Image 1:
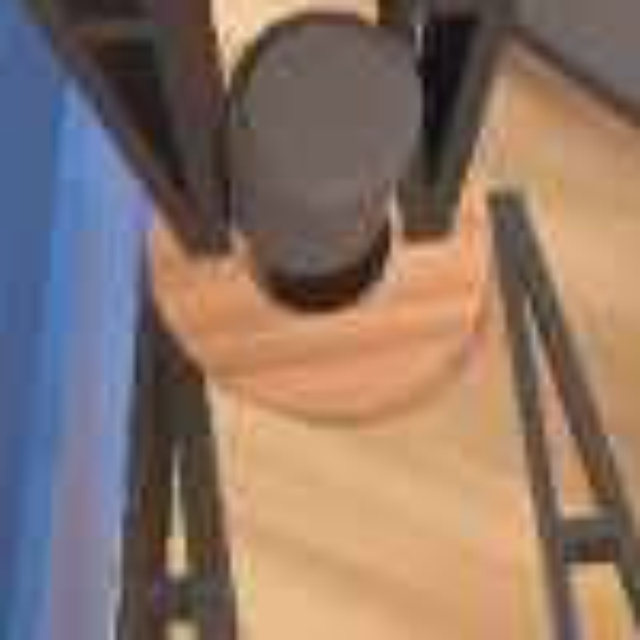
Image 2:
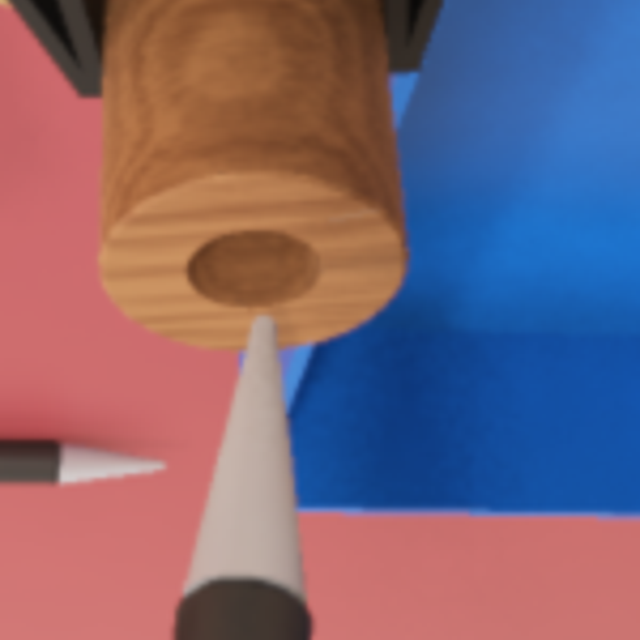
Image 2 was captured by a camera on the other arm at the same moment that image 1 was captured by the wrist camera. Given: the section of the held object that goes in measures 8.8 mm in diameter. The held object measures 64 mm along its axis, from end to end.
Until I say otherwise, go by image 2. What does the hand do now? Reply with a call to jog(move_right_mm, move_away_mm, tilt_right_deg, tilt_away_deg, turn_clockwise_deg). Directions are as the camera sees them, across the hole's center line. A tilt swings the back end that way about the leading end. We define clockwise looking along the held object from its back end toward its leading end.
jog(-0.7, 0.2, 6, 0, 0)
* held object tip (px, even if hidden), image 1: [300, 235]
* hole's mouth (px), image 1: [315, 238]
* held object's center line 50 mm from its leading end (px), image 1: [318, 141]
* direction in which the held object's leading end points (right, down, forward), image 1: [0.00, 0.18, 0.98]
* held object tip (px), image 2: [264, 322]
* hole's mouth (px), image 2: [254, 270]
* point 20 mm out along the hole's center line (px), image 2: [263, 498]
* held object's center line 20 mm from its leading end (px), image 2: [248, 561]
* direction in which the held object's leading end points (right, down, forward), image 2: [0.08, -0.72, 0.69]
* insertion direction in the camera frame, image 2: [-0.02, -0.72, 0.69]
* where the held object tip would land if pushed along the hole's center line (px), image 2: [262, 268]
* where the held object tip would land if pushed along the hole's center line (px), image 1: [306, 242]

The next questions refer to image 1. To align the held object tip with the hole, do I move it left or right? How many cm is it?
right, 0.06 cm

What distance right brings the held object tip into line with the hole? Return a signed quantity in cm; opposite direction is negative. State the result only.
0.06
